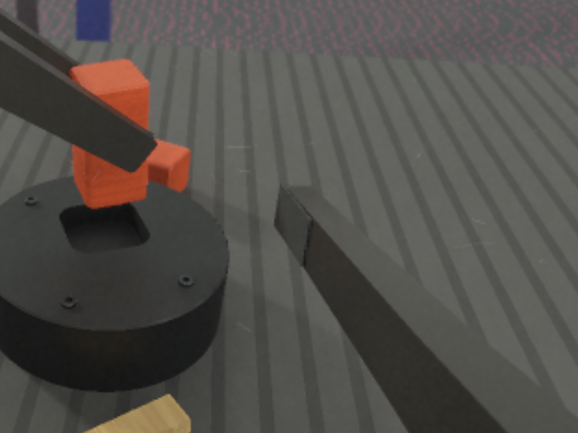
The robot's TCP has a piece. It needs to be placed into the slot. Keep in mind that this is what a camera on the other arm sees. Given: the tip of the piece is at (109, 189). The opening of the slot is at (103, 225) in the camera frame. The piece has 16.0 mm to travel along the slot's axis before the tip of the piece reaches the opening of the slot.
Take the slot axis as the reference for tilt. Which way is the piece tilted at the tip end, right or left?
Right

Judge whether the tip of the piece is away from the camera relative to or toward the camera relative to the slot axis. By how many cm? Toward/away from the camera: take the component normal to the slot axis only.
Toward, 0.39 cm

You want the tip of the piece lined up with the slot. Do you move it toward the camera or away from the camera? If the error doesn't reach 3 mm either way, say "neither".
Away

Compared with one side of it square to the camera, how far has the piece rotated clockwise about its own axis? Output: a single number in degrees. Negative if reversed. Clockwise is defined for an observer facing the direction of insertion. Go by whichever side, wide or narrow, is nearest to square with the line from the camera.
-17

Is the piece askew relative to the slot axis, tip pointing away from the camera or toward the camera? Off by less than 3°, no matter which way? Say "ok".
ok

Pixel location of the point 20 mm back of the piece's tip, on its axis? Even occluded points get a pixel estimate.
(108, 128)

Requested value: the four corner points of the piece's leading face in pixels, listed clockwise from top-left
(75, 179), (127, 170), (145, 199), (90, 209)

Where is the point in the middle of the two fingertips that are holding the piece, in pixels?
(129, 133)

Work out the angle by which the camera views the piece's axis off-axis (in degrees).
56°

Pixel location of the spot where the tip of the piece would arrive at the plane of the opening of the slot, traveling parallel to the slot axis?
(108, 233)

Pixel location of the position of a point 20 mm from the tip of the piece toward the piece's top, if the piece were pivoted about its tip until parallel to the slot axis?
(111, 127)
